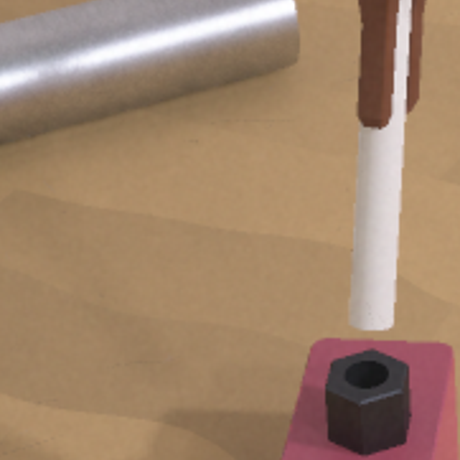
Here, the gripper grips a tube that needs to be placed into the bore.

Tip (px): (371, 323)
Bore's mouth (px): (366, 374)
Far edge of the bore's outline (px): (365, 360)
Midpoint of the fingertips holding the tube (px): (387, 118)
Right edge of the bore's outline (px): (389, 372)
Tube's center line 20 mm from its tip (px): (377, 213)
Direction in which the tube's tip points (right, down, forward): [-0.06, 0.98, 0.17]
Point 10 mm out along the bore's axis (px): (363, 328)
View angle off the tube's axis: 70.7°
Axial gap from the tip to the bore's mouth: 12 mm
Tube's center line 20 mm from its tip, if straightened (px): (365, 228)
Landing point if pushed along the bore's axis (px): (374, 379)

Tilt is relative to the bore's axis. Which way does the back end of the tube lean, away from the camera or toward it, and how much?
Away from the camera, 17.0 degrees.

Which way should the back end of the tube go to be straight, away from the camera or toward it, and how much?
Toward the camera, 17.0 degrees.

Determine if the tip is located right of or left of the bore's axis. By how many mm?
1 mm right

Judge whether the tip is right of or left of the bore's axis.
Right

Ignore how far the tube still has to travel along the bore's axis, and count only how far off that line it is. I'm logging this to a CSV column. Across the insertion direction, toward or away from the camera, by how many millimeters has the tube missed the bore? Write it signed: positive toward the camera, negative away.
1

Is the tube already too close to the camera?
Yes

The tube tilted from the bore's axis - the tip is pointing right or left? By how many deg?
6.4° left
